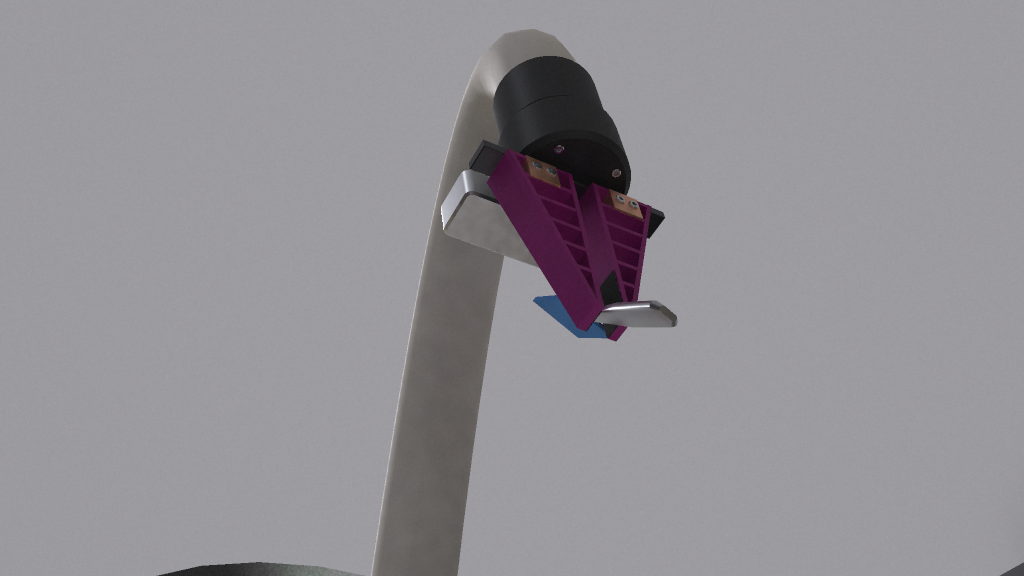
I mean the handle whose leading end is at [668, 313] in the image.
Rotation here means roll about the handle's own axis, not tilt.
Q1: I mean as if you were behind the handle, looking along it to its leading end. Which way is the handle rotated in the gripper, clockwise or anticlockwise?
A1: anticlockwise
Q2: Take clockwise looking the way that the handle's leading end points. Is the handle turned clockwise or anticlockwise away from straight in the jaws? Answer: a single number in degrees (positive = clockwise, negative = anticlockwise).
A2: -20.4
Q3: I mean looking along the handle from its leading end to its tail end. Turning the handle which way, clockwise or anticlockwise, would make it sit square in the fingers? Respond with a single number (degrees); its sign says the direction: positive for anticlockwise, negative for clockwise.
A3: 20.4
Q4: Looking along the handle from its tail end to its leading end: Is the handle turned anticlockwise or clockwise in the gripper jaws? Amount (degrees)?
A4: anticlockwise, 20.4 deg
